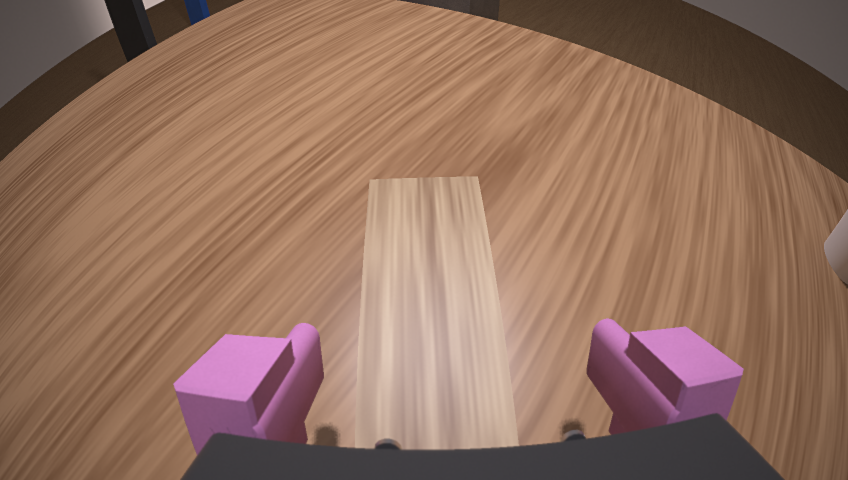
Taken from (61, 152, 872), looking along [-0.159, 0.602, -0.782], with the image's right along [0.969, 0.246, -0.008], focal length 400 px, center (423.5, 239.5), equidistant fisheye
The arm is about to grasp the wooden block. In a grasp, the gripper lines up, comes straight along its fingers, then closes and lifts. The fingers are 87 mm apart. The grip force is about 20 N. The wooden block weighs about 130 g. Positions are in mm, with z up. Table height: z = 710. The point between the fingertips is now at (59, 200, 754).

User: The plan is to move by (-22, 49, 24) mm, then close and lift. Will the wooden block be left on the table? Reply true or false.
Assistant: true

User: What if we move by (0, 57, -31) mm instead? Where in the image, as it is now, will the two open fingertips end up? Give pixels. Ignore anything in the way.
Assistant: (384, 267) and (569, 265)
